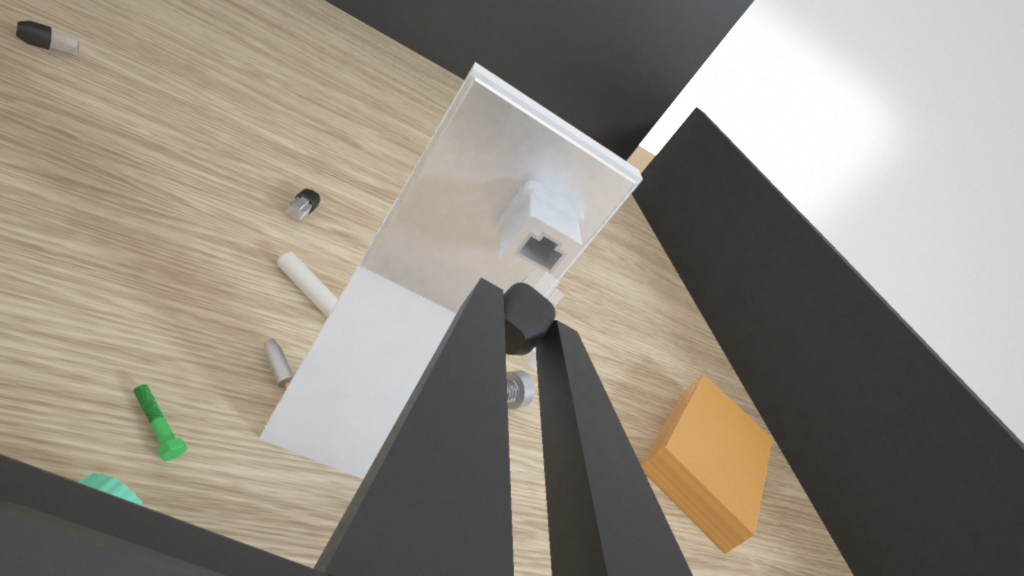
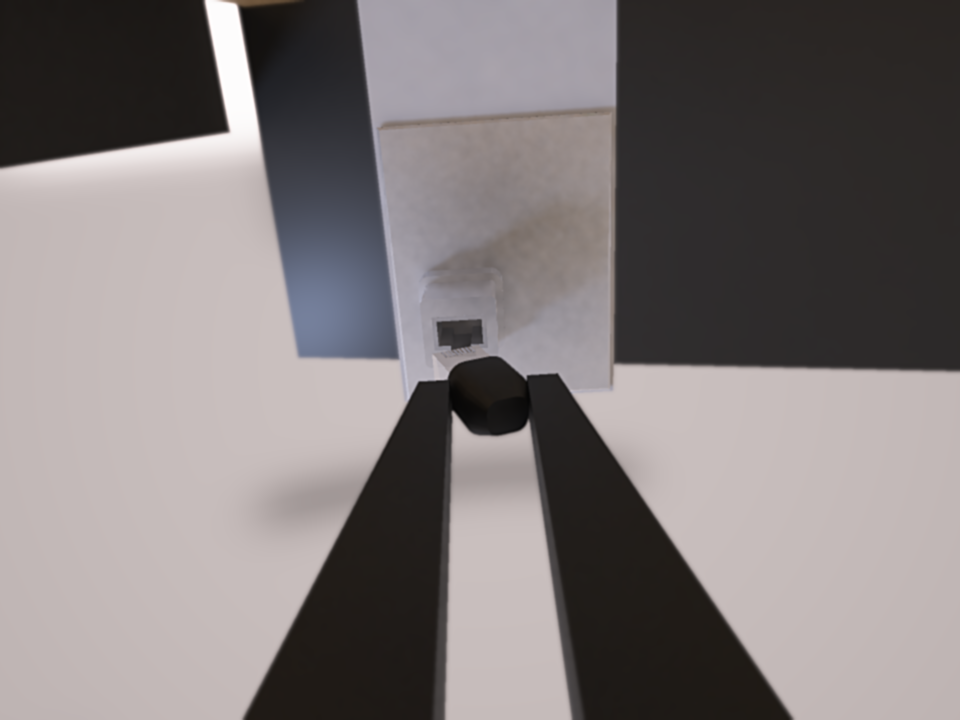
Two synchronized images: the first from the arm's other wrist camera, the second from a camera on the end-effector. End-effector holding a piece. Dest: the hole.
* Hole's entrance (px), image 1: (540, 253)
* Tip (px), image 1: (542, 289)
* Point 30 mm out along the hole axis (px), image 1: (543, 309)
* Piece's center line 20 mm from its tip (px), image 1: (521, 317)
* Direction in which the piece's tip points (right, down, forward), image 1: [0.32, -0.35, 0.88]
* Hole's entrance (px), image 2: (459, 332)
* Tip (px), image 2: (456, 361)
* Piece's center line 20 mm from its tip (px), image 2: (486, 393)
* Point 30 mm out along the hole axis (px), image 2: (454, 377)
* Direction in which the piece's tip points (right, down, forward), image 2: [-0.36, -0.34, 0.87]
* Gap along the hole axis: 20 mm
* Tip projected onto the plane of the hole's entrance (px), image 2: (459, 332)
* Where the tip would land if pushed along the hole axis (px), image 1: (540, 253)
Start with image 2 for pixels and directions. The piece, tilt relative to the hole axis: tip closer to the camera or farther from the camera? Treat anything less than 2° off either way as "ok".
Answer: Farther
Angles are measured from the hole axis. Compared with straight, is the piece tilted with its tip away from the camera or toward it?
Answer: It's tilted with its tip away from the camera.
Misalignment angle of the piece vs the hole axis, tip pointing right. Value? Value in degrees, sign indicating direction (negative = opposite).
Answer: -21
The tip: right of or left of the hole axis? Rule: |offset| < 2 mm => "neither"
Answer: neither
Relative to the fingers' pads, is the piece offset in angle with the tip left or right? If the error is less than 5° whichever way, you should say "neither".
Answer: Left
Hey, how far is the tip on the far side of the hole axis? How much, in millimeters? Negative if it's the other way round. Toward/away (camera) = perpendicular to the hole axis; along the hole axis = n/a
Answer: 0
